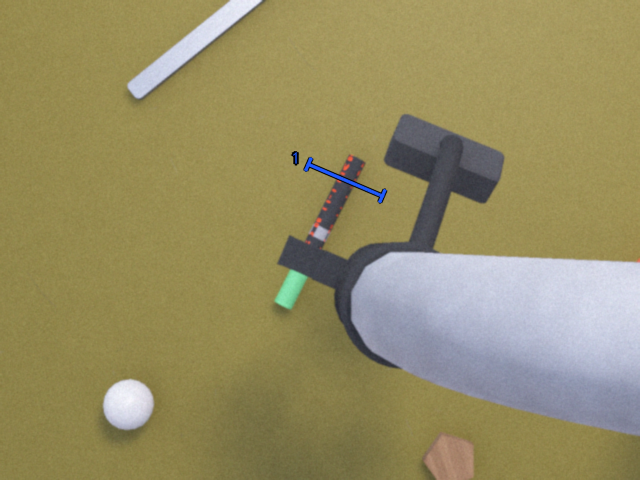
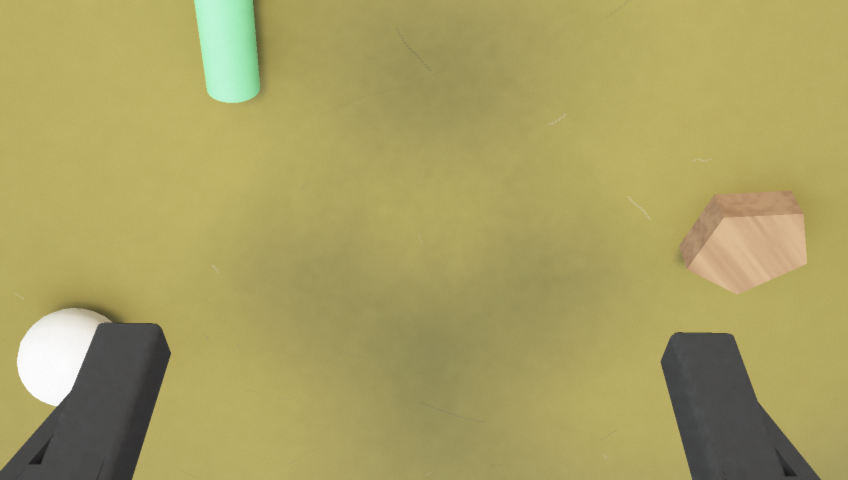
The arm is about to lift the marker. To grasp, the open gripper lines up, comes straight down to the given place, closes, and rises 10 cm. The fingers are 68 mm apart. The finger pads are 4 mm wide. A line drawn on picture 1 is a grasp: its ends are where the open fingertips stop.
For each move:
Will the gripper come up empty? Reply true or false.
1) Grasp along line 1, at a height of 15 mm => true
